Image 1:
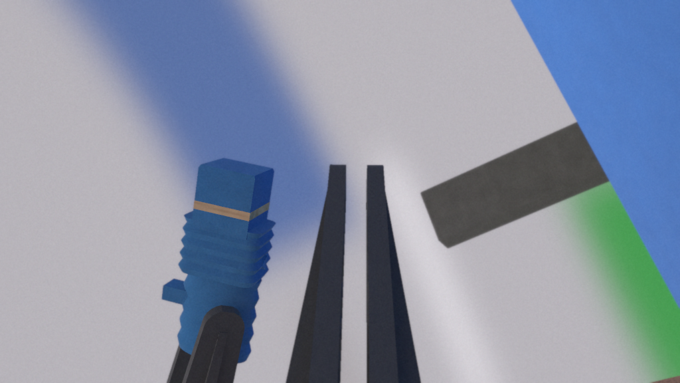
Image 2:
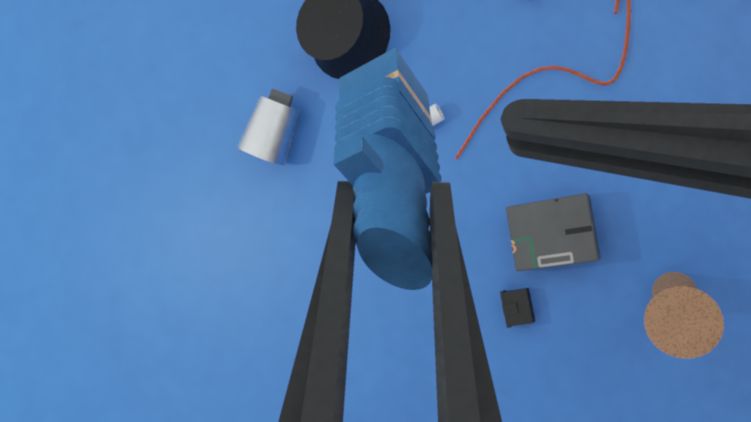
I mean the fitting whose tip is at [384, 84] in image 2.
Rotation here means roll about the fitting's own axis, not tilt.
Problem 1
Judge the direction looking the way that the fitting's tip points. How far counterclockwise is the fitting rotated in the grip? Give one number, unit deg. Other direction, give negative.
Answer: 30.9

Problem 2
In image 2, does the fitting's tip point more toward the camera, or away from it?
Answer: away
